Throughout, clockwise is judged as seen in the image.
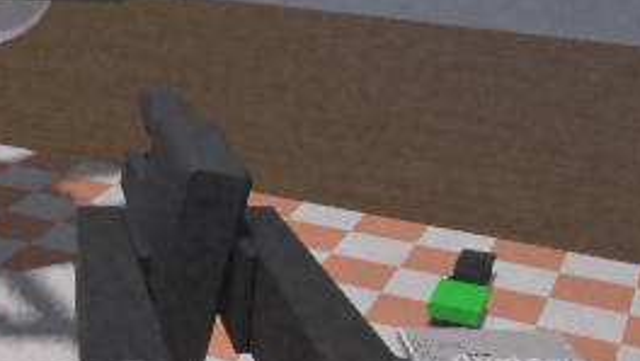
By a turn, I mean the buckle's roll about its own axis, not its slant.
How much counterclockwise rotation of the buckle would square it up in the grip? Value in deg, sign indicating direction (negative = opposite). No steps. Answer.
9.7

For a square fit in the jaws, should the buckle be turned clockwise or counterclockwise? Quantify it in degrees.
Counterclockwise, 9.7 degrees
